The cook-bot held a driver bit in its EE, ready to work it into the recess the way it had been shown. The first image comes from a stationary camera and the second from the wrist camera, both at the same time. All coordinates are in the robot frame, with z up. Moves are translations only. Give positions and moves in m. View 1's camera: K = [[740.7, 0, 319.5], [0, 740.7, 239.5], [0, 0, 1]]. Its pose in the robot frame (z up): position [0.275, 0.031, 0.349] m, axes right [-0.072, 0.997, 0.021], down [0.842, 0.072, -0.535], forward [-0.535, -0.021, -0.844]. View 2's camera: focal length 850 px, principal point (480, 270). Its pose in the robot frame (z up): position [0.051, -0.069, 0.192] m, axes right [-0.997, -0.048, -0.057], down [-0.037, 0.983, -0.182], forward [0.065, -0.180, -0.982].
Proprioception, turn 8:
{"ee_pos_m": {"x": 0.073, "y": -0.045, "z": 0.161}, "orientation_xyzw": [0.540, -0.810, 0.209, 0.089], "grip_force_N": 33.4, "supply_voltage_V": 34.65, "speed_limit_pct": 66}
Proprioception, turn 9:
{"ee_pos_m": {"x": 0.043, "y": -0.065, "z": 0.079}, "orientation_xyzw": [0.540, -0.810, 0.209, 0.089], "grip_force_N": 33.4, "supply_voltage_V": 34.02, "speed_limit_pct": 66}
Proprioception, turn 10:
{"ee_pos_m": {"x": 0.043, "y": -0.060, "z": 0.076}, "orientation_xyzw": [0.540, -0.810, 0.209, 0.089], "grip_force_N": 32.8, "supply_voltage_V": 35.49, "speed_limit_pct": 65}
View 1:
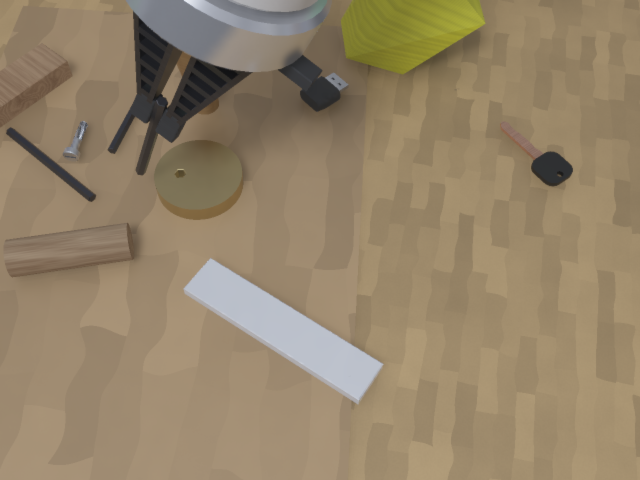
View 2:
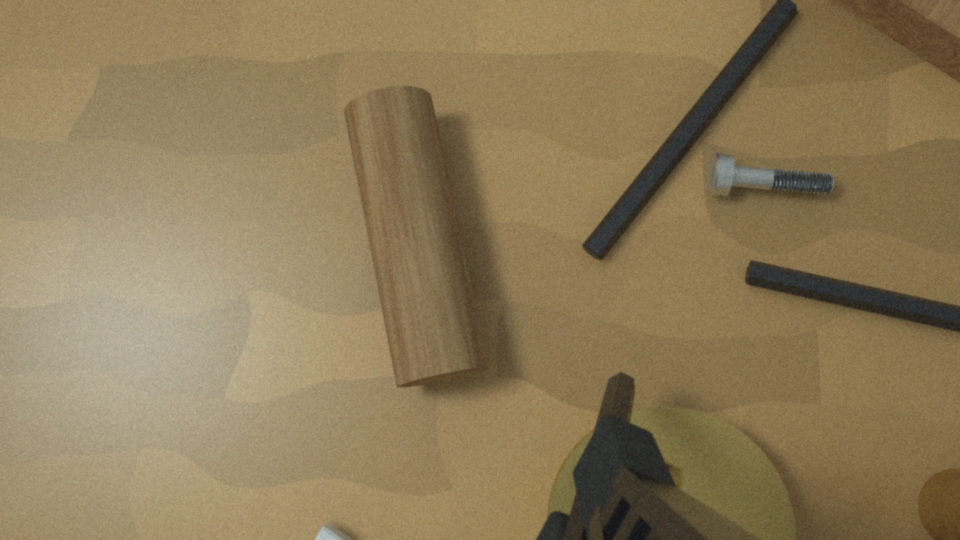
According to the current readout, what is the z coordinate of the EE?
0.076 m
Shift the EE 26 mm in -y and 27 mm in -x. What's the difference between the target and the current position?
{"x": -0.027, "y": -0.026, "z": 0.000}
